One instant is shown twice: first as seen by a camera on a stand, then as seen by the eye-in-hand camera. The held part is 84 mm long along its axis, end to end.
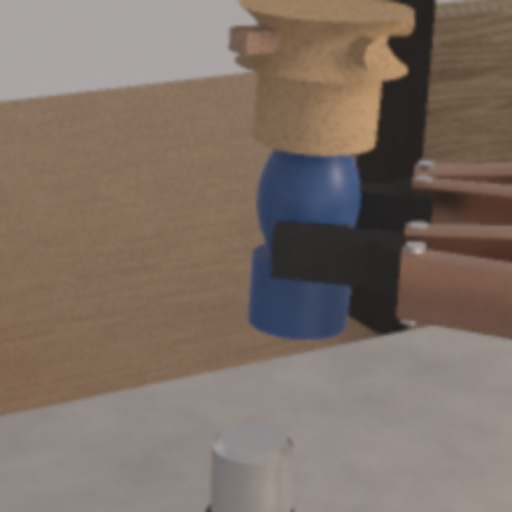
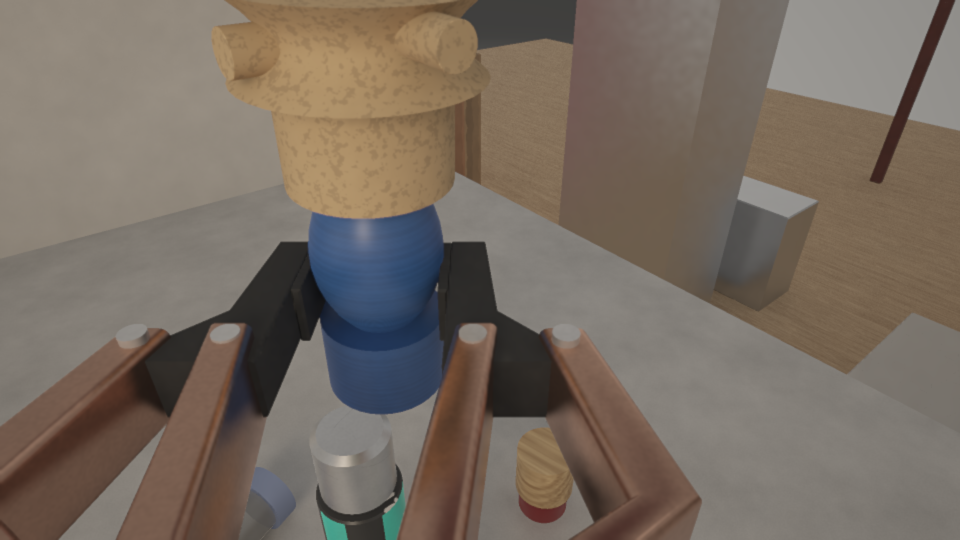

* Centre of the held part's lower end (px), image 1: [296, 321]
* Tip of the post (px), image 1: [253, 438]
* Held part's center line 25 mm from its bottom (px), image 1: [304, 234]
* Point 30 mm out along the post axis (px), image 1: [256, 337]
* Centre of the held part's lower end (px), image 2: [387, 371]
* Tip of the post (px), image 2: [349, 429]
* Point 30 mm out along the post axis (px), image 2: [335, 345]
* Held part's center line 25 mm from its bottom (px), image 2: [380, 287]
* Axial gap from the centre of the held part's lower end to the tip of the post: 29.5 mm
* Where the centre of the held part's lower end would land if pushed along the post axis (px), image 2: [397, 454]
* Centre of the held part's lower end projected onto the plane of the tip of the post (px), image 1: [291, 418]

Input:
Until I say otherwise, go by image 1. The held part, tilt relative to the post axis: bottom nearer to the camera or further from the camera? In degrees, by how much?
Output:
1 degree nearer

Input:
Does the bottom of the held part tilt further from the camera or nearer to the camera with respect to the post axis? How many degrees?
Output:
1 degree nearer

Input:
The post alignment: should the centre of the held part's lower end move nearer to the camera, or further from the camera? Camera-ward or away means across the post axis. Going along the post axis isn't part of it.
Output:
Nearer

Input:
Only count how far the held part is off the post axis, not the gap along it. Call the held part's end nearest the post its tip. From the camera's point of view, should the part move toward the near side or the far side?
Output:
Toward the near side.

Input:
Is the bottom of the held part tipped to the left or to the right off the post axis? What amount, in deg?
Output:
2 degrees left

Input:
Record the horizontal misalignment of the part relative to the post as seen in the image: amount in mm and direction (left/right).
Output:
10.5 mm right

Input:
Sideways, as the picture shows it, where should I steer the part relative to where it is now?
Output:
Further left
